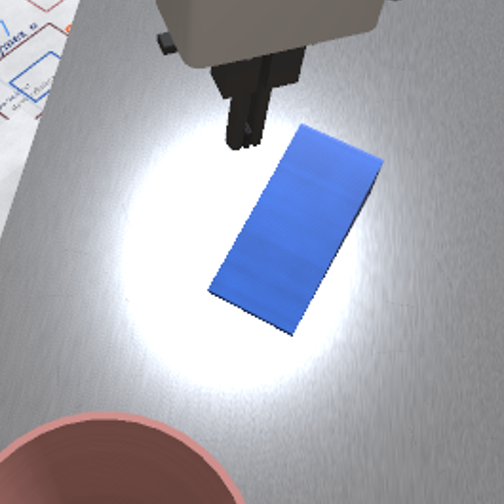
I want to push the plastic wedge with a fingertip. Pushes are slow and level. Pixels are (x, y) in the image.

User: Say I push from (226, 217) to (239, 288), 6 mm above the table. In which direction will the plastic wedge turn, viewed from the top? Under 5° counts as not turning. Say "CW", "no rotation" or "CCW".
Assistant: CCW
